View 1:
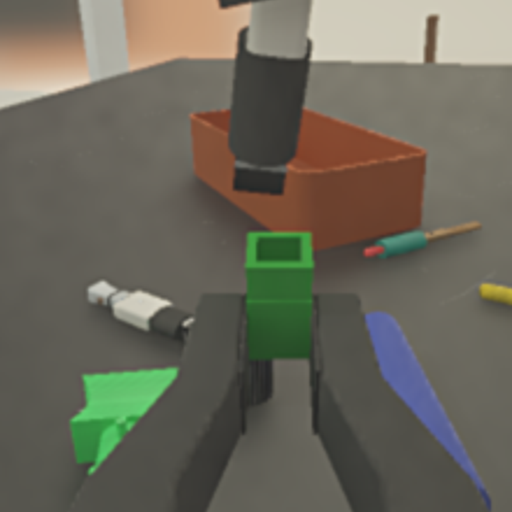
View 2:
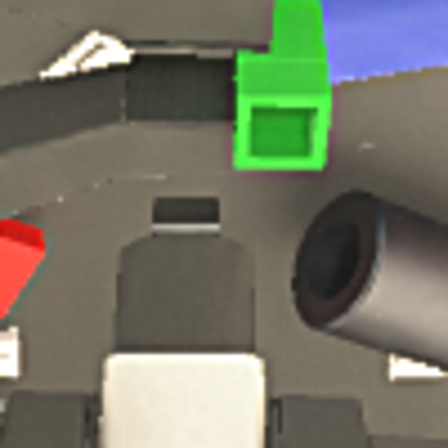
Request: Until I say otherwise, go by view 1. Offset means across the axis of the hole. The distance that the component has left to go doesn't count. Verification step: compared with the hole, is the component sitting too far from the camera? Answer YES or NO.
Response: NO
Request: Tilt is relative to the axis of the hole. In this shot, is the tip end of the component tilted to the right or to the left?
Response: It's tilted to the left.
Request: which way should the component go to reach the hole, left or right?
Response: right
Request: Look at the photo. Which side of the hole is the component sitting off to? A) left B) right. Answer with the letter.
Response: A
